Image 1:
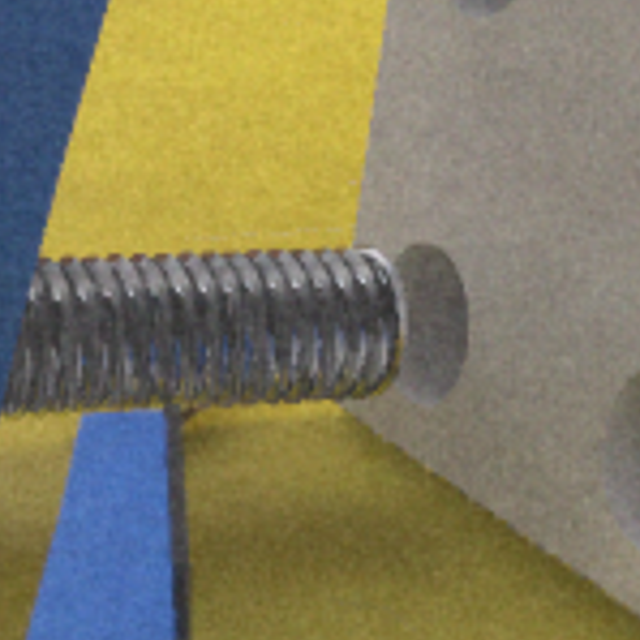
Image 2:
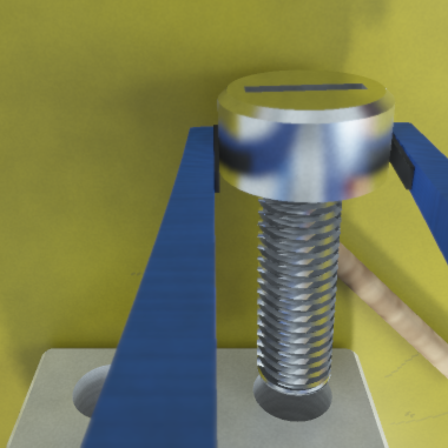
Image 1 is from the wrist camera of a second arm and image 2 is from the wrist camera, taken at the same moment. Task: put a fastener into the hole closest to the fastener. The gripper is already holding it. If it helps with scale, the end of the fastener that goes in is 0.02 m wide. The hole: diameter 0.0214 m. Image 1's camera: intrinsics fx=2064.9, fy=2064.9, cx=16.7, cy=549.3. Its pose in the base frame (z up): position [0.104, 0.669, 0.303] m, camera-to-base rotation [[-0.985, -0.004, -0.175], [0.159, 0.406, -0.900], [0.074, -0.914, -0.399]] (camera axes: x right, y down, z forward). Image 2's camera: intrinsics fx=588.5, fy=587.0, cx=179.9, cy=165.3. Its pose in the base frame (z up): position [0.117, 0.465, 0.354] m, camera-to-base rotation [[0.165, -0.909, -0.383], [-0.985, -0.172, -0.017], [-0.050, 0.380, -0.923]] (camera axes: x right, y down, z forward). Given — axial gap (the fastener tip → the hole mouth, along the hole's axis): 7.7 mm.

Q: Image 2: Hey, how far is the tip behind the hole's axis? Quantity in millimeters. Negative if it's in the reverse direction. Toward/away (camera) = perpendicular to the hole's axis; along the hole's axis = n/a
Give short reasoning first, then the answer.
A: Image 2: tip at [293, 370], hole at [292, 391]
Image 1: tip at [372, 322], hole at [422, 324]
Let g be the gap along the axis, d the offset away from image 2's camera, and s the offset to the right in image 2
s ≈ 0.1 mm
In image 2 it looks 5.3 mm out along the axis: 0.73 g + 0.68 d = 5.3
In image 1 it looks -0.5 mm across the axis (down is positive): 0.88 d - 0.47 s = -0.5
Solving: g = 7.7 mm, d = -0.5 mm
Answer: -0.5
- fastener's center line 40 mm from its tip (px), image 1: [89, 335]
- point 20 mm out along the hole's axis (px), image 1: [288, 330]
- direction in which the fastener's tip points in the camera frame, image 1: [0.93, -0.08, 0.36]
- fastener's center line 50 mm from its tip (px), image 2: [299, 204]
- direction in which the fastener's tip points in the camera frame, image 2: [0.04, 0.92, 0.38]
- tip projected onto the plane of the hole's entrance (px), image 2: [292, 392]
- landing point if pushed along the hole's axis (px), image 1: [423, 320]
